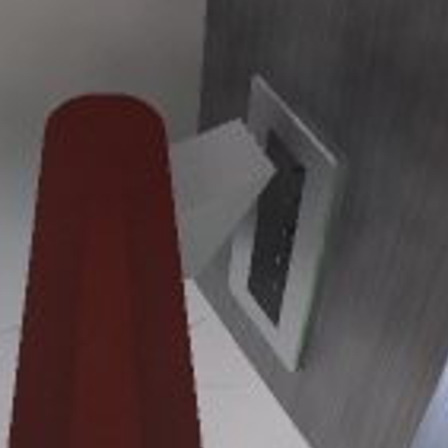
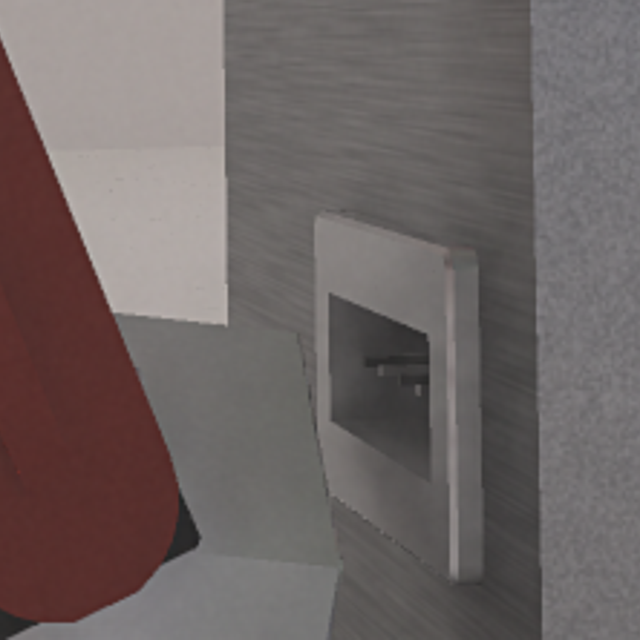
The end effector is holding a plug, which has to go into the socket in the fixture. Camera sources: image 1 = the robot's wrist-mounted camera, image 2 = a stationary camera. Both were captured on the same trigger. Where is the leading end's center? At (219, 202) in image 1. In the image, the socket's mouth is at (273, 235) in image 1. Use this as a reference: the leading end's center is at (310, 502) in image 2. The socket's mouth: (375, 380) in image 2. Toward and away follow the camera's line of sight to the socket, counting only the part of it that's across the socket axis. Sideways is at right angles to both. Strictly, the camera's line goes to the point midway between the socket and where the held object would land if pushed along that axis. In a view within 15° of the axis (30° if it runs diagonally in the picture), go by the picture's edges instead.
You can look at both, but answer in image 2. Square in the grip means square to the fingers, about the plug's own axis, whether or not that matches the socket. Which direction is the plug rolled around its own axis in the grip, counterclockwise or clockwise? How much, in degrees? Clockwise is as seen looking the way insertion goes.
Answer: 20° clockwise
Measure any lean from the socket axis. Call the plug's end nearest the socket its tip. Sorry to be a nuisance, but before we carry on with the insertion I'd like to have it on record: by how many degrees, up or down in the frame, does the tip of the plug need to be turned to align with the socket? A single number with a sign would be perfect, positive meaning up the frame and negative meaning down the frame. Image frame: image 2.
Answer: +8°
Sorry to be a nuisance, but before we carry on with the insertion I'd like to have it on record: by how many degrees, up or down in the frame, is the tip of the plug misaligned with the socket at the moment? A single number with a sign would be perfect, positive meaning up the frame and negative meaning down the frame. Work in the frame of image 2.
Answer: -8°
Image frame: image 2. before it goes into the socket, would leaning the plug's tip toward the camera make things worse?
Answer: yes
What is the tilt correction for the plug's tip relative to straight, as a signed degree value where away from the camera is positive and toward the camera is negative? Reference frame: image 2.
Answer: +2°
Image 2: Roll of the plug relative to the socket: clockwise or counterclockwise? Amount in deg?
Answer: 20° clockwise
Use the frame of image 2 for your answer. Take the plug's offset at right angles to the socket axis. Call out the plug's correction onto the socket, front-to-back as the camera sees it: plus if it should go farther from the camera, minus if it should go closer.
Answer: -2 mm
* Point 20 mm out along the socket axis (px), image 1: (136, 284)
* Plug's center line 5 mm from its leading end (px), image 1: (189, 216)
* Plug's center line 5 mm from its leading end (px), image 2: (234, 493)
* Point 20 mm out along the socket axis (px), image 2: (65, 391)
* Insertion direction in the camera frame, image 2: [0.98, 0.00, 0.18]
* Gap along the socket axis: 4 mm
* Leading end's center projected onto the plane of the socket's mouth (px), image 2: (374, 499)
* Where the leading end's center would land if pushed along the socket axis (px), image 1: (246, 193)
